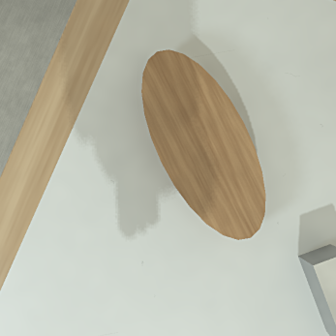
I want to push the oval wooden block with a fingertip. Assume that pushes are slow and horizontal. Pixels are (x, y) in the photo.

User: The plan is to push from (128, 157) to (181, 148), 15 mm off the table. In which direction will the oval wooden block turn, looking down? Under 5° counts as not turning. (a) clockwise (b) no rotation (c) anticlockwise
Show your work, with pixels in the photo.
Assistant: In the photo, it goes mostly right.
The center of mass is at (201, 144).
The push's line passes through the center of mass.
Pushing right, through the center of mass, slides it with almost no turn.
Answer: b
